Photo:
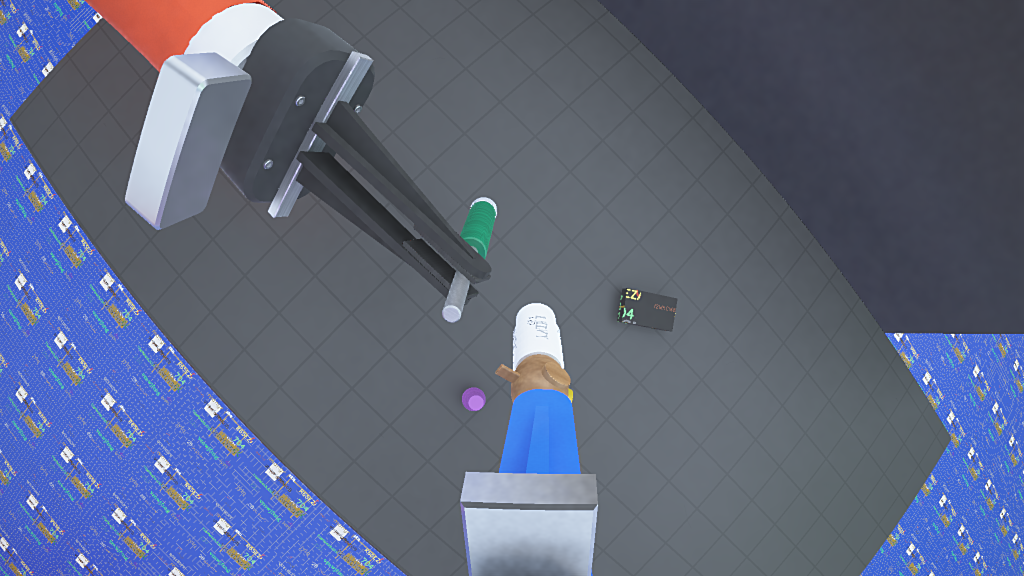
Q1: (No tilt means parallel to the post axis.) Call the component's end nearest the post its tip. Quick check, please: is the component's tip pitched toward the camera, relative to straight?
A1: Yes
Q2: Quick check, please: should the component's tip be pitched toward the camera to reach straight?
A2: No
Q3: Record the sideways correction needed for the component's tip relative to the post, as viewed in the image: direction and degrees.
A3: Right, 3°
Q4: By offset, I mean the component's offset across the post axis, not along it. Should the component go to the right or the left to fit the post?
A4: It should go to the left.
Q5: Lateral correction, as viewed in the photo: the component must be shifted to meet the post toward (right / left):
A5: Left
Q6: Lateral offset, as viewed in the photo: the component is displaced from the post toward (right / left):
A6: Right
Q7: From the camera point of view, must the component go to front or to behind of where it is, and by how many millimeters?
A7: To behind, 9 mm
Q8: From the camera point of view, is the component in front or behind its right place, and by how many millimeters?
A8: In front, 9 mm
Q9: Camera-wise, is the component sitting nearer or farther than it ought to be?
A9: nearer
